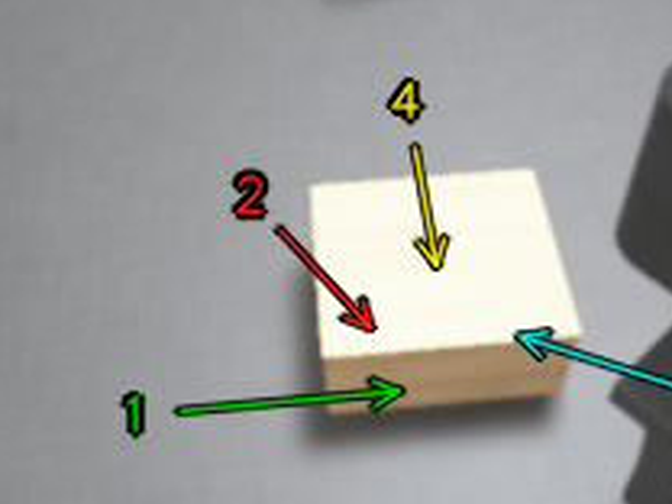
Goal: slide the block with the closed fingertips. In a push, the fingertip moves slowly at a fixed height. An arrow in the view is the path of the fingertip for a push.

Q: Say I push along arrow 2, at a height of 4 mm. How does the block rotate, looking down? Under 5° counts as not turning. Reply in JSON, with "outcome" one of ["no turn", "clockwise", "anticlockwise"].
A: {"outcome": "anticlockwise"}
